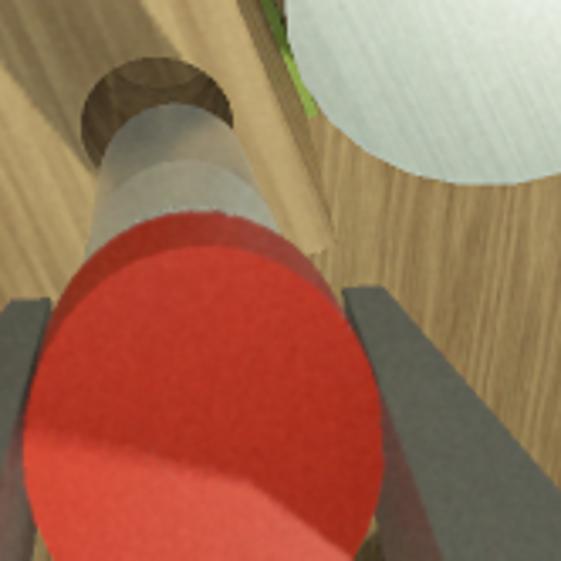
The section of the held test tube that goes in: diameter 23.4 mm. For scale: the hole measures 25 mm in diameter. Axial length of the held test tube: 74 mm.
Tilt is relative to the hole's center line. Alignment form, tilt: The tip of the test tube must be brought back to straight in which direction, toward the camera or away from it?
The tip must be brought back 21° toward the camera.
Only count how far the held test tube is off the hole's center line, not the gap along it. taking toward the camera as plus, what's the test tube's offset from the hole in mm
-3 mm
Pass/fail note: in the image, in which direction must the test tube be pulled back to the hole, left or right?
Left
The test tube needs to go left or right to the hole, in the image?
Left
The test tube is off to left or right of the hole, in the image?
Right
